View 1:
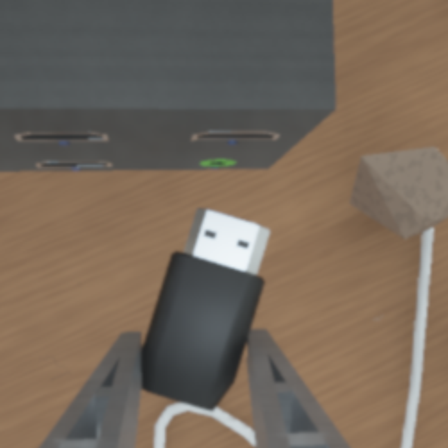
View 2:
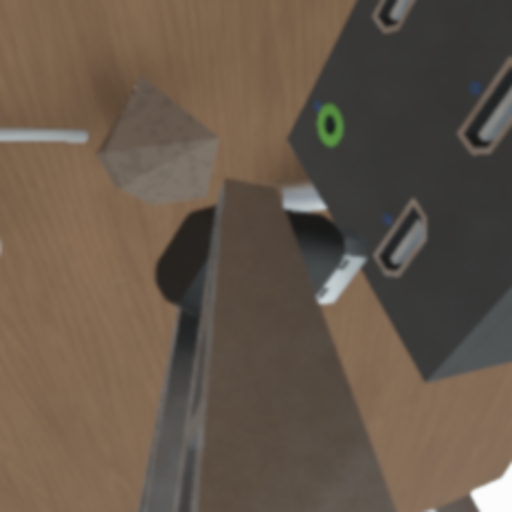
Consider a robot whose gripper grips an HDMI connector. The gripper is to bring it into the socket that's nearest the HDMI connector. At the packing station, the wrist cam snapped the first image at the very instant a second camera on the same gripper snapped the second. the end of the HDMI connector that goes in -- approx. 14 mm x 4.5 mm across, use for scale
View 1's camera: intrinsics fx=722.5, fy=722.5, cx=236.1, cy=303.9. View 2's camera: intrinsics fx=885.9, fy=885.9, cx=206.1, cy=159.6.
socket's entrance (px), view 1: (236, 135)
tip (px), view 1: (233, 218)
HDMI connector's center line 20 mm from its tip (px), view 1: (201, 322)
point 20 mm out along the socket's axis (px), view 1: (239, 241)
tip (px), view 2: (343, 270)
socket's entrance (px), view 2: (402, 242)
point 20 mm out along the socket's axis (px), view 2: (307, 257)
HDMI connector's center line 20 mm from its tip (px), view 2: (257, 263)
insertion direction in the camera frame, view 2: [0.89, -0.08, 0.45]
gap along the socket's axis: 0.0161 m
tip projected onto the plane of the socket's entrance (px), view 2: (420, 258)
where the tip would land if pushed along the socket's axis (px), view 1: (230, 130)

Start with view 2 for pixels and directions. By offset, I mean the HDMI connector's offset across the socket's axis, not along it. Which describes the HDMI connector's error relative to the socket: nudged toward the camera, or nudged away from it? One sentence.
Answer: It's nudged toward the camera.

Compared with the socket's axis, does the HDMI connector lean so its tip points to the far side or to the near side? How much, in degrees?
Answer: 17° to the far side

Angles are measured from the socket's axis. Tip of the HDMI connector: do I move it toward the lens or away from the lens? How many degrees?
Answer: Toward the lens, 17°

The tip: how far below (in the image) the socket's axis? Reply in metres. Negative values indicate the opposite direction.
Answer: 0.0031

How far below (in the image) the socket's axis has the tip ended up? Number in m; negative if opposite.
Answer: 0.0031

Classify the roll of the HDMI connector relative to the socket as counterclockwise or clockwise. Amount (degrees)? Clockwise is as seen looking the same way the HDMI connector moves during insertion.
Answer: 10° counterclockwise

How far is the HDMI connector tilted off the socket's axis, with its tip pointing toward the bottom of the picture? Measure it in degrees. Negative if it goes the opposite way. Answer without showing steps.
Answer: 9

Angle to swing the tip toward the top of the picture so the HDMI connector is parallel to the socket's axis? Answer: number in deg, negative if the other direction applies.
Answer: 9
